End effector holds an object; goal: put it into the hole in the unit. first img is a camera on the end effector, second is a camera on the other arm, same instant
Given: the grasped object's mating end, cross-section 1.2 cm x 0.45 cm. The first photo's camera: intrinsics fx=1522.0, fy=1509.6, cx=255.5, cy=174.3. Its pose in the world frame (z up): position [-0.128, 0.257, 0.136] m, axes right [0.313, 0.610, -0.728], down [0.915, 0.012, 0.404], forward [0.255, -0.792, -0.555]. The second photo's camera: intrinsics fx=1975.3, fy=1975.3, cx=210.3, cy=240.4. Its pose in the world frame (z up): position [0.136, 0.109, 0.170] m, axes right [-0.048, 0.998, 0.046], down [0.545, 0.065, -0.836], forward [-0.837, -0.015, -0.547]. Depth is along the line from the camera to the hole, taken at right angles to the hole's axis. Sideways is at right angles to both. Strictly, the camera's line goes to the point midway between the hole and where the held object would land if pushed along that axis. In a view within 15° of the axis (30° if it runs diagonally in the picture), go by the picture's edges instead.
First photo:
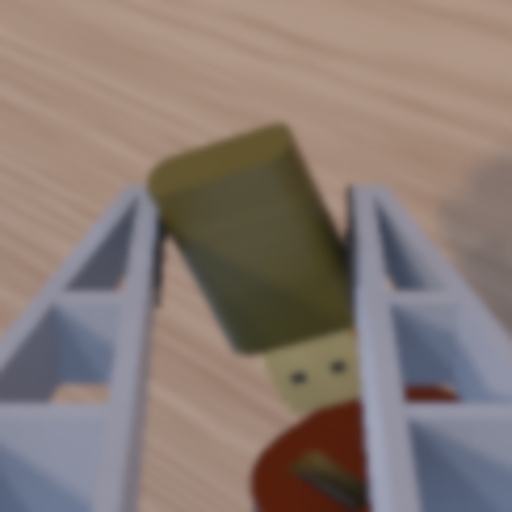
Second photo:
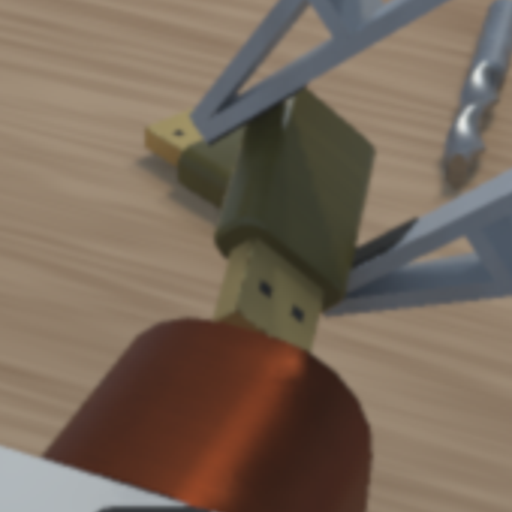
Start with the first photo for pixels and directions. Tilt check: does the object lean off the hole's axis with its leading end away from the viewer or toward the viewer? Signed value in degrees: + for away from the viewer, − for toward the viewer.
1

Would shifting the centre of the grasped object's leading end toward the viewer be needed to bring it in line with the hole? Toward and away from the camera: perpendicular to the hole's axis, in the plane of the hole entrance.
Yes

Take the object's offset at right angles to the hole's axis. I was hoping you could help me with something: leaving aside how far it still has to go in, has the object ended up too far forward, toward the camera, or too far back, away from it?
back

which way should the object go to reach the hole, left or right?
left

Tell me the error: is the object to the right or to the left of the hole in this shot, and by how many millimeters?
To the right, 1 millimeter

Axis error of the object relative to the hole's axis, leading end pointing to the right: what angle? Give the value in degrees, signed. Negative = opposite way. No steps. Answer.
18

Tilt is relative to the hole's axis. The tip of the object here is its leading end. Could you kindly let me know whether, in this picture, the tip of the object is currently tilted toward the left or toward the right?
The tip is tilted toward the right.

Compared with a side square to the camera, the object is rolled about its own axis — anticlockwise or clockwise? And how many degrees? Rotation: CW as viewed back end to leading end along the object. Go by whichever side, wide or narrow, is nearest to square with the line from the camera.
18° clockwise

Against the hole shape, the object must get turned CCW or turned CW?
CW
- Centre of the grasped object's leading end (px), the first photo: (335, 393)
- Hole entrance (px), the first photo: (332, 480)
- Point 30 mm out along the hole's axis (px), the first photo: (318, 294)
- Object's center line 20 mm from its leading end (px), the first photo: (276, 275)
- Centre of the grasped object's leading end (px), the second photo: (259, 344)
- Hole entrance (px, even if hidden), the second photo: (214, 399)
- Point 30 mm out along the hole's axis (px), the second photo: (309, 264)
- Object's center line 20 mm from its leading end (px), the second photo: (290, 224)
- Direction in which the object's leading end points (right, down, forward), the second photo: [-0.21, 0.71, -0.67]
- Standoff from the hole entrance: 14 mm
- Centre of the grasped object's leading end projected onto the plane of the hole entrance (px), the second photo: (213, 410)
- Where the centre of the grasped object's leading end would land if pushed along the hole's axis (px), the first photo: (341, 474)

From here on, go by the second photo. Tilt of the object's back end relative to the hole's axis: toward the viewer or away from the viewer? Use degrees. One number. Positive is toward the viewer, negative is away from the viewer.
8
